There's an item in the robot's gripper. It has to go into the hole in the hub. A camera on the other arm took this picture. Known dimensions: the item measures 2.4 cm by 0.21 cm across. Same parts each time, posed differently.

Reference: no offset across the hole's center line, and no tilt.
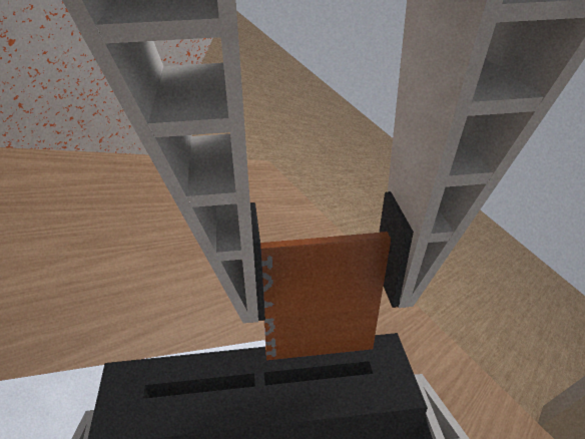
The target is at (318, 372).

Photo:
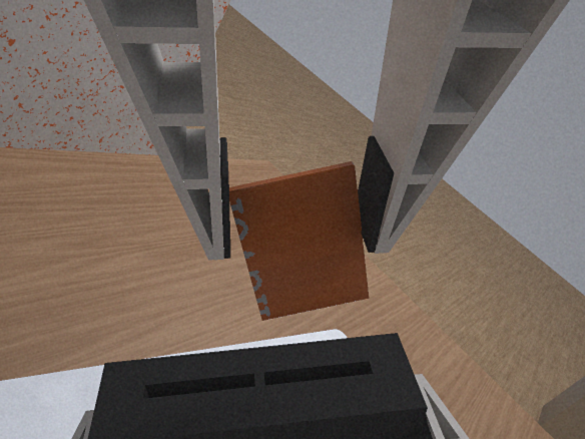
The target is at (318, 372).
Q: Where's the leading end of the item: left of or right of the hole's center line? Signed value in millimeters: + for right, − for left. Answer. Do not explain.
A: -1
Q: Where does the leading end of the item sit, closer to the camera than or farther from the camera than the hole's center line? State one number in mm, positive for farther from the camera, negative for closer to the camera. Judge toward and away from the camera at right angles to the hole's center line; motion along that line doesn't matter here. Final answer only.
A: 5
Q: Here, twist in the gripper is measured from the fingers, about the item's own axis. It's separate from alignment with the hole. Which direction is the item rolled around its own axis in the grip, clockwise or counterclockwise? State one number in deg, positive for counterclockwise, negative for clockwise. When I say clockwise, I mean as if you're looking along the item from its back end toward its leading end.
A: -1.2
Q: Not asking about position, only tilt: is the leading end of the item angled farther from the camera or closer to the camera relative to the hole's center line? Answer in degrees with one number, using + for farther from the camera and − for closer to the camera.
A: -5.6
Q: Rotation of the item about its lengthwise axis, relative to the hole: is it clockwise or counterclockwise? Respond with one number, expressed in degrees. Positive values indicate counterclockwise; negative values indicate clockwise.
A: 0.0
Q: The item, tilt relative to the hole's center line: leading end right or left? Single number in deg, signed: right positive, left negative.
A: 10.0
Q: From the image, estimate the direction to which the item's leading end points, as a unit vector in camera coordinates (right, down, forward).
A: [0.19, 0.83, 0.52]

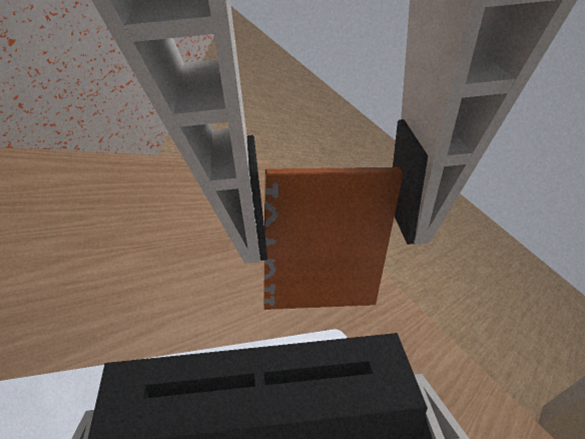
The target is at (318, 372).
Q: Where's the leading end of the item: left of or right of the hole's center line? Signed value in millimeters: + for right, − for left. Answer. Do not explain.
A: 0
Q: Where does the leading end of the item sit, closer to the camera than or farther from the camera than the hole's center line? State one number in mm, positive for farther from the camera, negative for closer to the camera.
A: 3
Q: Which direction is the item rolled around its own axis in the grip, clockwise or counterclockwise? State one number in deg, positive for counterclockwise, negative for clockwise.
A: 0.2
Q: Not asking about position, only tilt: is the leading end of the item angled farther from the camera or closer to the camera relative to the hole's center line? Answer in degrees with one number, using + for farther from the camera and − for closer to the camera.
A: -2.8
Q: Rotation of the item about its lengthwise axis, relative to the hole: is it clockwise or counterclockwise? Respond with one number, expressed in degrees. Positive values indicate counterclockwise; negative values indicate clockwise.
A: -1.3
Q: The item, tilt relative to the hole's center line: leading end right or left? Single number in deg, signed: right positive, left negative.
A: -2.7
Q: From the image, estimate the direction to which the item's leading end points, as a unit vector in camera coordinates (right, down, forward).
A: [-0.03, 0.81, 0.59]

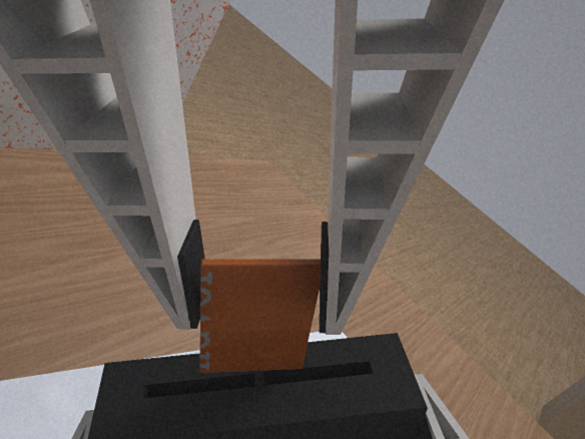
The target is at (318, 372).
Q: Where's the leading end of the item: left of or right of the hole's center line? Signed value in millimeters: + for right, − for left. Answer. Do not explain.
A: -16
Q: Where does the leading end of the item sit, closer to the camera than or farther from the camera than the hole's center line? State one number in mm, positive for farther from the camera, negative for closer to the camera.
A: 1
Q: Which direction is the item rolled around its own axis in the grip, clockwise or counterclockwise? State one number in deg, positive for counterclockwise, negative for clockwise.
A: 12.2
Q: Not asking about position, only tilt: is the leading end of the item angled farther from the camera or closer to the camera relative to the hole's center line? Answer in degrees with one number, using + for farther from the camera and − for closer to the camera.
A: -2.4
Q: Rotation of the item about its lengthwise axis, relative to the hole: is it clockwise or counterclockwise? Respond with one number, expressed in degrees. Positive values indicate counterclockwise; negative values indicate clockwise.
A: 1.3
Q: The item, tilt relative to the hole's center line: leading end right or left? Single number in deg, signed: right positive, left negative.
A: -7.6
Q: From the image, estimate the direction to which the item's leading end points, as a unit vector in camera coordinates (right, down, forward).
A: [-0.11, 0.80, 0.59]

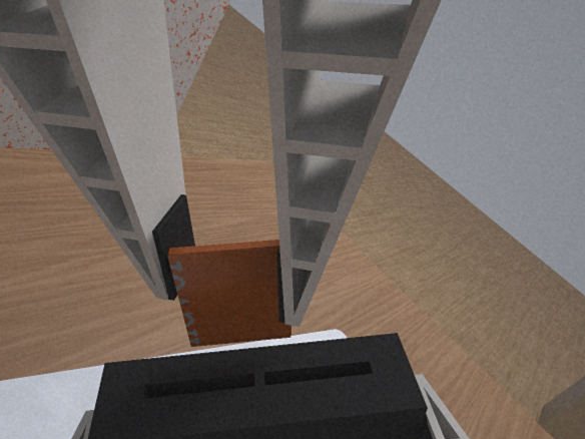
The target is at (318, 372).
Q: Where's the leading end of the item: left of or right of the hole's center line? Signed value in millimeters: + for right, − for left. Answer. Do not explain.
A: -18
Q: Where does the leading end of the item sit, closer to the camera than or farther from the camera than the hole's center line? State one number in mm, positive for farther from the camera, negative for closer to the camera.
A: 7
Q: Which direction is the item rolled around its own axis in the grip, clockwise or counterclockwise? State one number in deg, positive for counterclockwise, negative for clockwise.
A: 21.6
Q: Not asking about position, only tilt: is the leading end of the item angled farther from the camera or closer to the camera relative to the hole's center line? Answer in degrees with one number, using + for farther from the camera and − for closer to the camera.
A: 6.5
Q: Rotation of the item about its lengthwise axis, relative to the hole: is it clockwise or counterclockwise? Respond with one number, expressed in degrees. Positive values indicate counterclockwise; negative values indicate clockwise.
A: -0.3
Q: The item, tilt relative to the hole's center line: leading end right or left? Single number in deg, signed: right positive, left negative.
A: -0.8
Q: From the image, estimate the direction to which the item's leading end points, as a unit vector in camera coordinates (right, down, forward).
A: [0.00, 0.71, 0.71]

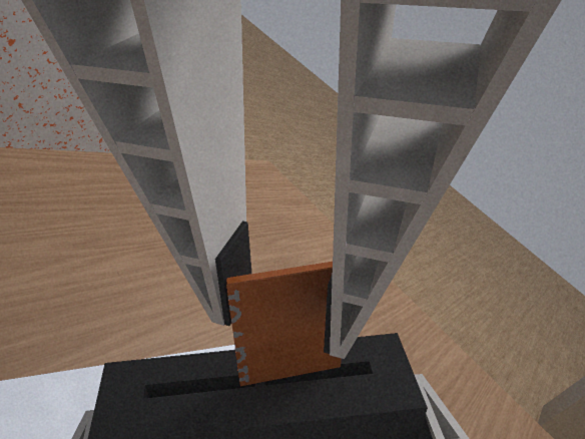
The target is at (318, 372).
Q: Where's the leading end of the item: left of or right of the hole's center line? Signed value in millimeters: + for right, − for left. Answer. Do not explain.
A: -7
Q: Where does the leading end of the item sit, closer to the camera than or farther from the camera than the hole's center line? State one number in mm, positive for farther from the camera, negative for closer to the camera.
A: -1
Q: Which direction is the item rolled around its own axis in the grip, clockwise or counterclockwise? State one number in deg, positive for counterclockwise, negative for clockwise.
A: 31.9
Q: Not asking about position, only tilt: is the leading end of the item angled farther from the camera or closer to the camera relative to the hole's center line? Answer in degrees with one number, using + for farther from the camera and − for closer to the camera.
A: -0.8
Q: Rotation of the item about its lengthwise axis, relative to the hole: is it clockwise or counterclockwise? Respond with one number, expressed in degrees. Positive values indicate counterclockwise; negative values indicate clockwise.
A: 5.3
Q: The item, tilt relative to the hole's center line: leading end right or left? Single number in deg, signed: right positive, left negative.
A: 0.5
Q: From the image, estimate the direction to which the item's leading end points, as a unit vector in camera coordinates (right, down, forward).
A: [0.03, 0.79, 0.61]

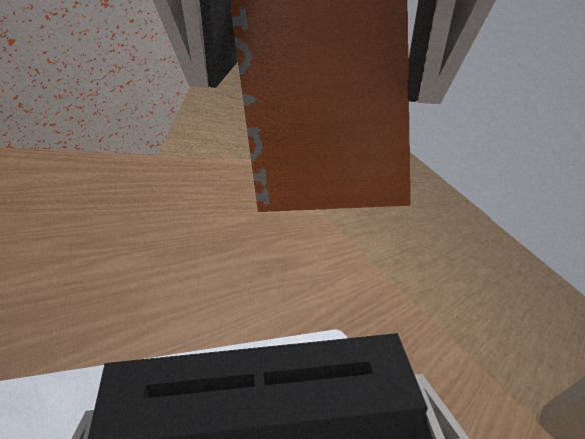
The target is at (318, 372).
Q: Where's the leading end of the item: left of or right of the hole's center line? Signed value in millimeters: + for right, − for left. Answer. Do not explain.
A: 1
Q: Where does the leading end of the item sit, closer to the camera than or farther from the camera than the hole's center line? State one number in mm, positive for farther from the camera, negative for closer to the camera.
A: -5
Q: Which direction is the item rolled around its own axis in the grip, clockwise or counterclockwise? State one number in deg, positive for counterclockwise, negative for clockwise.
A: -1.6
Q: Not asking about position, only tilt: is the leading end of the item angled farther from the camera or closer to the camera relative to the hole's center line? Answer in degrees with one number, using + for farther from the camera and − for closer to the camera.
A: -17.8
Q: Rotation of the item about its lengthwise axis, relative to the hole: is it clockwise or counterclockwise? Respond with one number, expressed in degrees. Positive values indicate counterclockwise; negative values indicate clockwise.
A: -18.1
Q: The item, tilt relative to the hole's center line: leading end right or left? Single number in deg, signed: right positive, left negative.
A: 7.3
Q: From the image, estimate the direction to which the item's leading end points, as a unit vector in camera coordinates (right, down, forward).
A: [0.11, 0.93, 0.34]

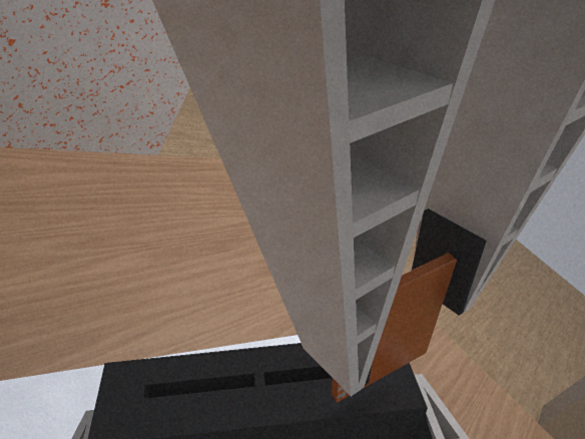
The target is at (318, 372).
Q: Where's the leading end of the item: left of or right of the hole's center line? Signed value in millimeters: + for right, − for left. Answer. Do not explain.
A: 14
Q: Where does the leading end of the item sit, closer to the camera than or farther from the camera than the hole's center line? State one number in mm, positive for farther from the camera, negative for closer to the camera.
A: -1
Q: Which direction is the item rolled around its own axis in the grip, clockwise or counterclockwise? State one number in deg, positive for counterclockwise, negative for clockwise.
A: -9.1
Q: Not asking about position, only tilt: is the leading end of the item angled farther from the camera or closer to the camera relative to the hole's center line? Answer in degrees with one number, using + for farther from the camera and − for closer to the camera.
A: 7.3
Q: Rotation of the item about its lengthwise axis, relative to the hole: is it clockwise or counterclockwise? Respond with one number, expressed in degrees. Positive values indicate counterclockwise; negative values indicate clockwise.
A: 21.2
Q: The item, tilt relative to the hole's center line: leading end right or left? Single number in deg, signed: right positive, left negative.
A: 0.4
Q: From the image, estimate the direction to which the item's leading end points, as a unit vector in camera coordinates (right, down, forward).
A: [0.06, 0.70, 0.71]
